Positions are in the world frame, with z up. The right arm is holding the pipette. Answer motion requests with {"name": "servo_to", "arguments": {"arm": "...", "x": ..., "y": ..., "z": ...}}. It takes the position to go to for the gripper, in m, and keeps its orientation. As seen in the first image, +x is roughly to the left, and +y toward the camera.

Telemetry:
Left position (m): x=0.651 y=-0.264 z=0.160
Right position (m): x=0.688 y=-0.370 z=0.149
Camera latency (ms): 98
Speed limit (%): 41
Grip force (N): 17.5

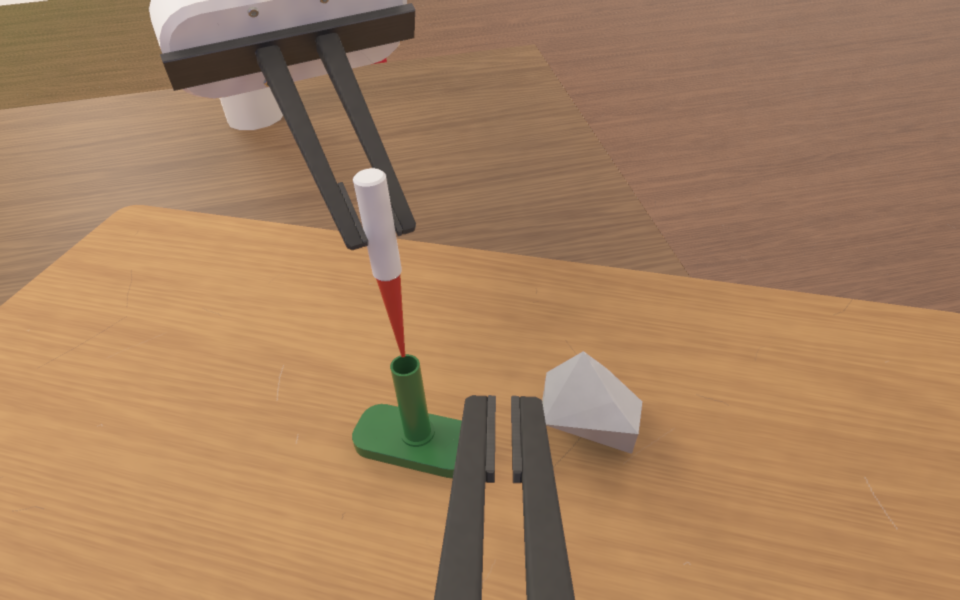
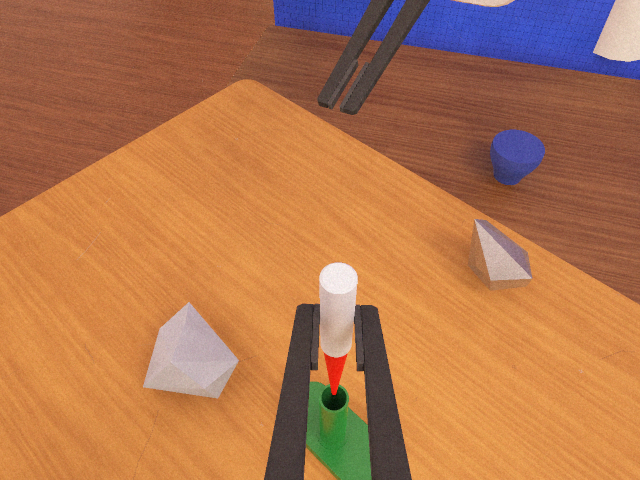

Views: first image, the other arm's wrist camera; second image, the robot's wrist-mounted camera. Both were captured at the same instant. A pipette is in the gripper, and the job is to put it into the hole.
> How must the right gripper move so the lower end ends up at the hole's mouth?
{"name": "servo_to", "arguments": {"arm": "right", "x": 0.688, "y": -0.370, "z": 0.142}}

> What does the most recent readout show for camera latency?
98 ms

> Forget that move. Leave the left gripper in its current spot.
{"name": "servo_to", "arguments": {"arm": "left", "x": 0.651, "y": -0.264, "z": 0.160}}
